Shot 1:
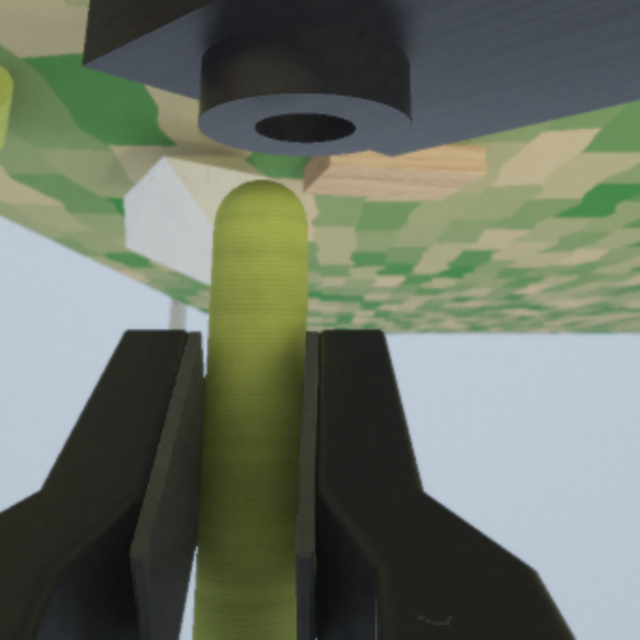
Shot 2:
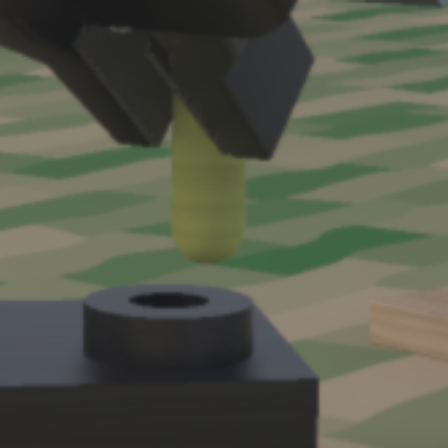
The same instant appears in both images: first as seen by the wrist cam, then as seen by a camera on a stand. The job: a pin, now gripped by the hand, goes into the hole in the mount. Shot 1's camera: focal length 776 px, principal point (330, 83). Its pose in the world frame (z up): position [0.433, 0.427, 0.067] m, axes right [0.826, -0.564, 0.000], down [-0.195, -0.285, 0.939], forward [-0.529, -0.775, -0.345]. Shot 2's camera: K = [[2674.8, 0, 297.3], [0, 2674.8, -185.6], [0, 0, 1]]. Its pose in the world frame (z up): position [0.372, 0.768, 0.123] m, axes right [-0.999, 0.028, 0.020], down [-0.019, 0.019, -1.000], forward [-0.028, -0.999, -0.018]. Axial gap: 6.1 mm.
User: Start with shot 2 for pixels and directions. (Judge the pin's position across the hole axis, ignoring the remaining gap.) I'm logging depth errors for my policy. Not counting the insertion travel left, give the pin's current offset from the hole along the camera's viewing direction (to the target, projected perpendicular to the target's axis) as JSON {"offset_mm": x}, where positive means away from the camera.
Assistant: {"offset_mm": -1.0}

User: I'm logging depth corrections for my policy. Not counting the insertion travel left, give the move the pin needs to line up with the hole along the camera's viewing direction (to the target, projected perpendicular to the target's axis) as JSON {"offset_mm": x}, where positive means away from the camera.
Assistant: {"offset_mm": 1.0}

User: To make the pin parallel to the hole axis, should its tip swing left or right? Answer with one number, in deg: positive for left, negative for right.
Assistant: 0

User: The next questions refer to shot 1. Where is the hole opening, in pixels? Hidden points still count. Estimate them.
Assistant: (305, 128)

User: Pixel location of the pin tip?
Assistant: (262, 181)

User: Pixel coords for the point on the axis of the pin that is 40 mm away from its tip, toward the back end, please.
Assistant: (251, 549)

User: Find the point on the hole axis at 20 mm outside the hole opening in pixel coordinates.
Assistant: (303, 295)

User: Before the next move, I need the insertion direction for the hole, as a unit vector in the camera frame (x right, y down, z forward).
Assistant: [0.00, -0.94, 0.35]

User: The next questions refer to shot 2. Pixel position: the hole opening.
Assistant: (168, 300)

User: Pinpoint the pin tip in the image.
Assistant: (206, 263)

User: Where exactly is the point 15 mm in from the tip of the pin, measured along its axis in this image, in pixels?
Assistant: (208, 167)

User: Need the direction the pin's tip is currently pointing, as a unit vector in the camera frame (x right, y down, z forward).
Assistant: [-0.02, 1.00, 0.02]

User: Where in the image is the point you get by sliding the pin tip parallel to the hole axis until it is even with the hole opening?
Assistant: (206, 302)

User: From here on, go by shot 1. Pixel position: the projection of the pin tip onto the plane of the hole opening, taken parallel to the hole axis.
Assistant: (263, 134)

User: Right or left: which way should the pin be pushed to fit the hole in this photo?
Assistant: It should be pushed to the right.

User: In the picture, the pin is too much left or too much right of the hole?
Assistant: Too much left
